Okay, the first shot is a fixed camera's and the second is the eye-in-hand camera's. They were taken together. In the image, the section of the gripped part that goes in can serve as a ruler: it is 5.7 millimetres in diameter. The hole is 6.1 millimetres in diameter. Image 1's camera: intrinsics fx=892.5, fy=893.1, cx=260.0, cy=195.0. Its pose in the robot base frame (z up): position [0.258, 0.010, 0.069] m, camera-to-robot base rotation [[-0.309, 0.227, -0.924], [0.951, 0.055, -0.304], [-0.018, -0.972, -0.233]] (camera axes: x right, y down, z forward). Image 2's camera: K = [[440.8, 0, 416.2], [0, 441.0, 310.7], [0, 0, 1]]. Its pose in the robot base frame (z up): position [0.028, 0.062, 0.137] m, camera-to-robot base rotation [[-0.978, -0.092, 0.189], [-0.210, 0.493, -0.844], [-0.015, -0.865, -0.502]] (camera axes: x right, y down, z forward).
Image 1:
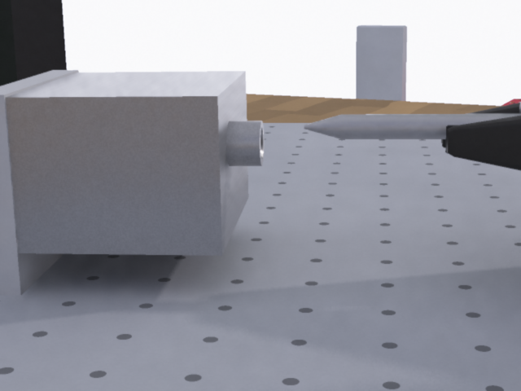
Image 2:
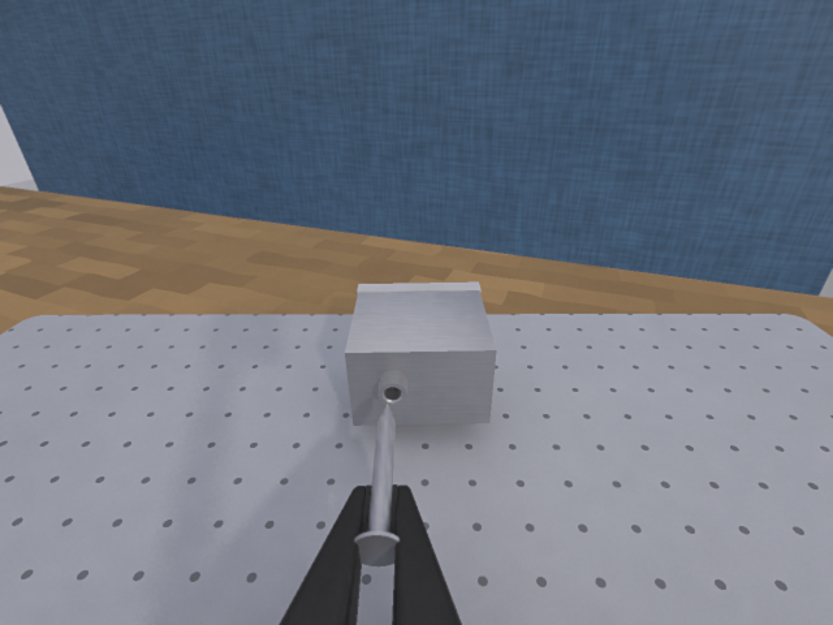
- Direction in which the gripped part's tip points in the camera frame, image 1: [-1.00, 0.00, 0.10]
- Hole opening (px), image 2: (392, 394)
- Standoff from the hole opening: 10 mm
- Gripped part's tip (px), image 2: (387, 405)
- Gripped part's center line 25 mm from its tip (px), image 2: (383, 465)

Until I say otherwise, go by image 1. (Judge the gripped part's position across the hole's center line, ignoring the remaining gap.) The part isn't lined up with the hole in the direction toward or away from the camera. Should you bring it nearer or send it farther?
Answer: Farther
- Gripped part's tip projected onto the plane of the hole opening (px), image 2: (389, 386)
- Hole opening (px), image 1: (261, 143)
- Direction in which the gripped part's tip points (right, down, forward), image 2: [-0.01, -0.50, 0.87]

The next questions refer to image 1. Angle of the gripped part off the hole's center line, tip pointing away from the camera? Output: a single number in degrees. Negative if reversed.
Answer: 0
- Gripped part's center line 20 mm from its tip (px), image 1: (392, 126)
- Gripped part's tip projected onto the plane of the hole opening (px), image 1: (261, 127)

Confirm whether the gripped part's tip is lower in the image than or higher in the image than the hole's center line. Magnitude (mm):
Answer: 4 mm higher
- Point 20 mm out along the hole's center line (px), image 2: (390, 436)
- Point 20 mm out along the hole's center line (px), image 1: (348, 143)
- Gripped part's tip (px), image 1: (303, 127)

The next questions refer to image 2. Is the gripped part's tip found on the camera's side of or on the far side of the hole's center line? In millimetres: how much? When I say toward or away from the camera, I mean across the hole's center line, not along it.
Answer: 4 mm to the camera's side
